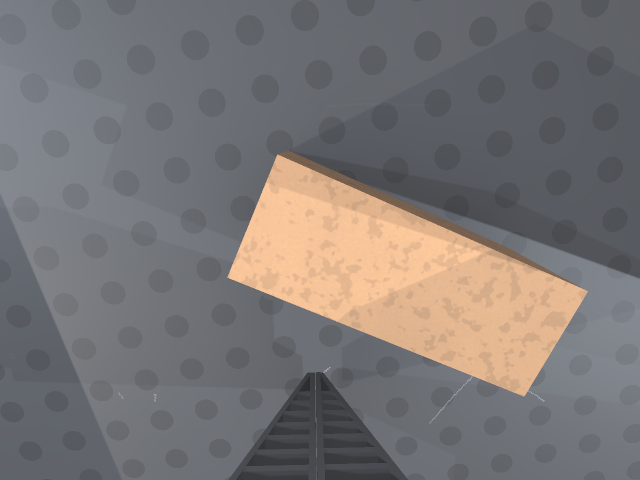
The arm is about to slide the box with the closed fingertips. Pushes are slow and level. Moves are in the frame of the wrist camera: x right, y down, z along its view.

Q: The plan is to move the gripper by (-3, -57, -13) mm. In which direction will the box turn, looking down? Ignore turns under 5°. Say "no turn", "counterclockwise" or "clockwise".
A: clockwise

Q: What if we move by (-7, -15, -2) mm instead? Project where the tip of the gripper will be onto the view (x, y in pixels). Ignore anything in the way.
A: (295, 346)
